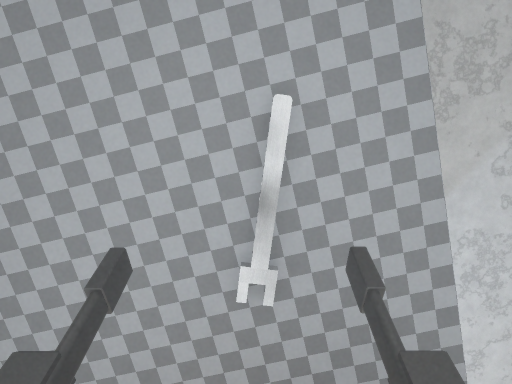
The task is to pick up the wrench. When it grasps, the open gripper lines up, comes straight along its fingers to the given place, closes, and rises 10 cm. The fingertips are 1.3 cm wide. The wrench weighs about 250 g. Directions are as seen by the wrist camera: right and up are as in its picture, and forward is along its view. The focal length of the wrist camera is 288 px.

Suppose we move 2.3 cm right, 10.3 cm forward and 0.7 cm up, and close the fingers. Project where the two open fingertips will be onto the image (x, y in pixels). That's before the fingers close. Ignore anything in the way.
[209, 222] and [335, 221]

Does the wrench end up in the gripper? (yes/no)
no

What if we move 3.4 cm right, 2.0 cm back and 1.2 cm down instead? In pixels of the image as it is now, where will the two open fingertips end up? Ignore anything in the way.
[188, 298] and [441, 297]

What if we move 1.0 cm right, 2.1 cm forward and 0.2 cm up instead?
[164, 247] and [353, 247]

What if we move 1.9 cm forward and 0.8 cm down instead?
[144, 265] and [336, 264]

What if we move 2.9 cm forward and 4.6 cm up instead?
[151, 171] and [332, 170]
